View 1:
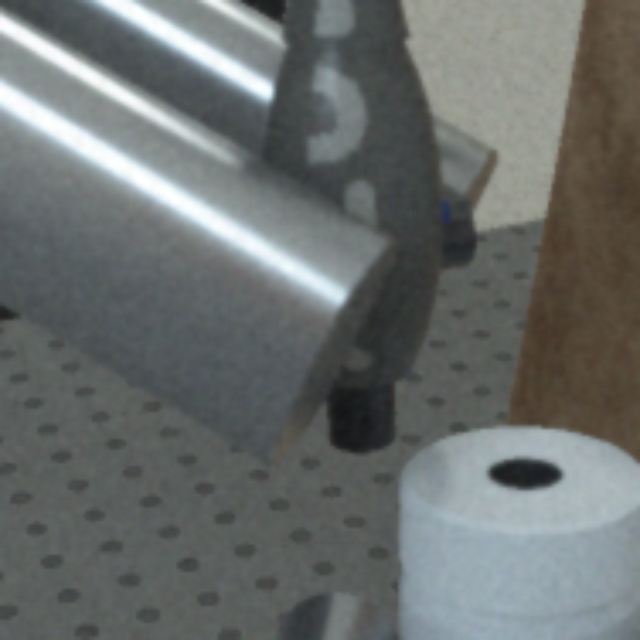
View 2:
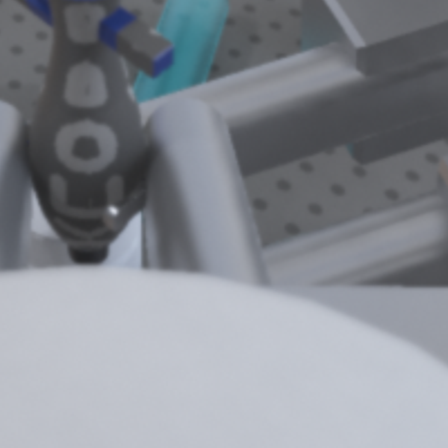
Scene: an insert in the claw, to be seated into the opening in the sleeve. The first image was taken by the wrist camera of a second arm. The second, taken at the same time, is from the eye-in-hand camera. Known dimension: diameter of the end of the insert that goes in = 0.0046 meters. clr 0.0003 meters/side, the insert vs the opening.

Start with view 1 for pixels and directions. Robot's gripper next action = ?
Tilt the insert's tail end 2° right, pivoting on its tip. Shift the insert 11.2 mm right and 1.3 mm closer to the camera. Then guide it straight in.
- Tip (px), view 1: (362, 439)
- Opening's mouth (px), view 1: (525, 473)
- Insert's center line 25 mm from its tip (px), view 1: (347, 84)
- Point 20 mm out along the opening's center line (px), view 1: (532, 193)
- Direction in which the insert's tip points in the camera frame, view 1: [0.01, 0.95, 0.32]
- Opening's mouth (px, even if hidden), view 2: (68, 180)
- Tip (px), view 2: (88, 250)
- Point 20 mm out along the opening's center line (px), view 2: (61, 63)
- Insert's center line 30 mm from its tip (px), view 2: (86, 67)
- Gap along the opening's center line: 1.9 mm
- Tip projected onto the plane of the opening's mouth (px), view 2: (89, 260)
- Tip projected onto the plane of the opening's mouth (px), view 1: (362, 464)
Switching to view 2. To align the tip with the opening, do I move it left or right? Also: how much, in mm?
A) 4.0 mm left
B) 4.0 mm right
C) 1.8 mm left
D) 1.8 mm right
C
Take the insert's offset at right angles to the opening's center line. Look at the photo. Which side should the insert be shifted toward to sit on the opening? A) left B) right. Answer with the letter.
A
